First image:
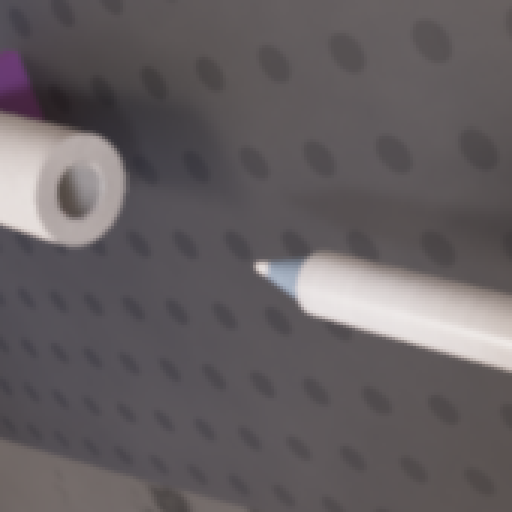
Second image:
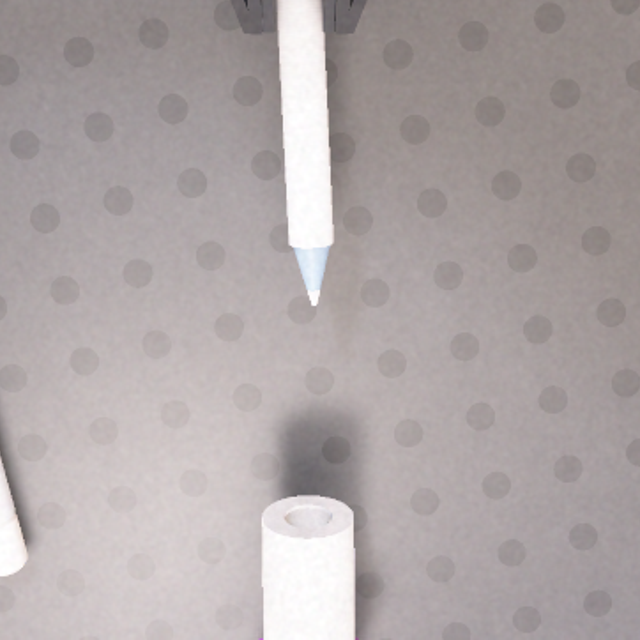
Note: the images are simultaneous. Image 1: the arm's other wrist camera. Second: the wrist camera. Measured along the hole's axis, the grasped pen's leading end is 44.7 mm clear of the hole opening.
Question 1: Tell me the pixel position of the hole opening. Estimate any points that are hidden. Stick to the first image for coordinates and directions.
(81, 190)
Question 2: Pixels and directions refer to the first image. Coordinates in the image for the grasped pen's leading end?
(258, 265)
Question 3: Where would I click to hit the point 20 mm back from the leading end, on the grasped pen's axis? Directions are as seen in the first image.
(362, 293)
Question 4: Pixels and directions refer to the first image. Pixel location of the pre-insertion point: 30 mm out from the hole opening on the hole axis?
(200, 224)
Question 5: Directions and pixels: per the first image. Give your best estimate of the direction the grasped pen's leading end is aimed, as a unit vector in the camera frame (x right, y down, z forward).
[-0.79, -0.17, 0.59]
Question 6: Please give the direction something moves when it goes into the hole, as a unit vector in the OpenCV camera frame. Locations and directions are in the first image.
[-0.81, -0.19, 0.56]
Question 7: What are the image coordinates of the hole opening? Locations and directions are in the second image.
(307, 516)
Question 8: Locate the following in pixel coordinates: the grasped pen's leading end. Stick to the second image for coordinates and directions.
(314, 305)
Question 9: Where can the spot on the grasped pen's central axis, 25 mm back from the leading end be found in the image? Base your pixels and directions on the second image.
(308, 177)
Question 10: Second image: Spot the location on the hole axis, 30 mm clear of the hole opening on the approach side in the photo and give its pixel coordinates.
(306, 372)
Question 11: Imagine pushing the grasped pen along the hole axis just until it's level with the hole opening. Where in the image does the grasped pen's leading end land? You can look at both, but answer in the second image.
(316, 523)
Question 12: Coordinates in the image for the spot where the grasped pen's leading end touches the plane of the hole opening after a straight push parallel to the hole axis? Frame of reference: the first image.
(70, 209)
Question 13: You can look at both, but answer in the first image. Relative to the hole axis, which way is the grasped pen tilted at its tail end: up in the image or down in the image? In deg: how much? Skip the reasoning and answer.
1° up
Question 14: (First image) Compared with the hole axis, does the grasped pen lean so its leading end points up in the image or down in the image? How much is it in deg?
1° down
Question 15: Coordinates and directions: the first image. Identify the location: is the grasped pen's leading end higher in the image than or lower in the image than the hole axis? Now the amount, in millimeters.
3.5 mm lower
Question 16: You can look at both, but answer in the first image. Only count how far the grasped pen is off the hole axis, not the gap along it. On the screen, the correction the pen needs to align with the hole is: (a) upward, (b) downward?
(a) upward
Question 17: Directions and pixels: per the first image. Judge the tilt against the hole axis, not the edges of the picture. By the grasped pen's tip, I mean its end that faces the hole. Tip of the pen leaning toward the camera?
No
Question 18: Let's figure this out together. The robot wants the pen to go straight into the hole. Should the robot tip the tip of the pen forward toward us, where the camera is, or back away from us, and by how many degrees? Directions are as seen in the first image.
Forward toward us, 2 degrees.
